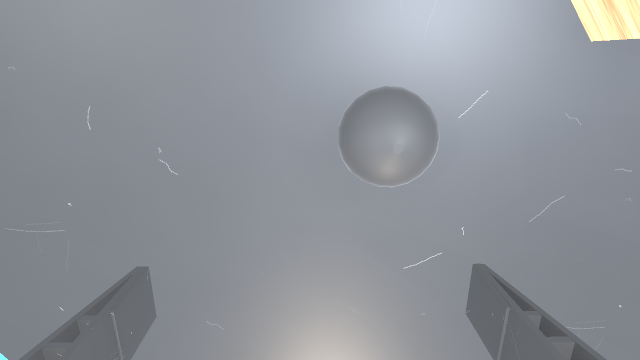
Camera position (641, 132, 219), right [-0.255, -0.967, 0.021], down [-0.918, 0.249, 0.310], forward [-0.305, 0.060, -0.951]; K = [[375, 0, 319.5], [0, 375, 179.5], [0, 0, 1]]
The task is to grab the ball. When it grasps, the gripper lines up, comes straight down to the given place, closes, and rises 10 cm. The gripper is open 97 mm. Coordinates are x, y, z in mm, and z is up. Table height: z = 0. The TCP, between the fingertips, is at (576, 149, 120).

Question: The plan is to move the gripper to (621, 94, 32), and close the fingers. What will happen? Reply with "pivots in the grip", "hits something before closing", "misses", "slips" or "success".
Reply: slips

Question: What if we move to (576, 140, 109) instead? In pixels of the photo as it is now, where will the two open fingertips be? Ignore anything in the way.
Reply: (192, 264) and (481, 262)

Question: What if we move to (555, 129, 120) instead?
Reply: (237, 330) and (539, 326)
